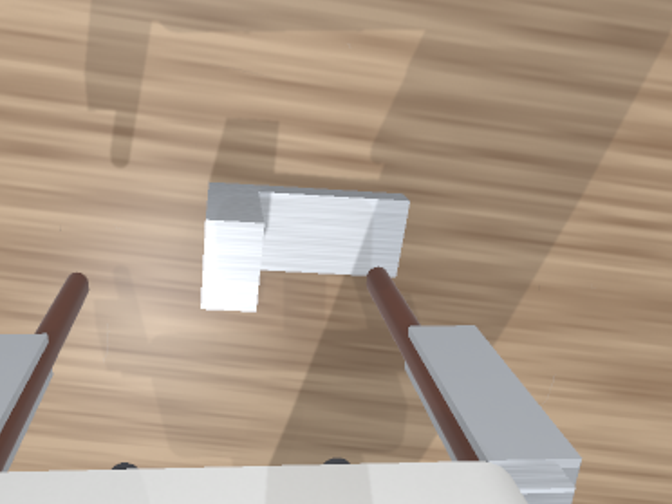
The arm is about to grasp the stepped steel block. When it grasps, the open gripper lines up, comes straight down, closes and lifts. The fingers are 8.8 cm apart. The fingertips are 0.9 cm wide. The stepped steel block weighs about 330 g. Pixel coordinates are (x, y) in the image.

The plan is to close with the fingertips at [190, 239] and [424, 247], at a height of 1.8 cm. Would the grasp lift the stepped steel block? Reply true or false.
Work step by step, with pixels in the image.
Way in: clear.
The fingers overlap it by 2.4 cm from their tips.
Width at the pads: 1.8 cm
Once gripped, the pads press on it head-on.
Weight: about 330 g
Center of mass: [271, 237], 1.5 cm horizontally from the middle of where it's gripped
The pads can hold that.
Answer: true
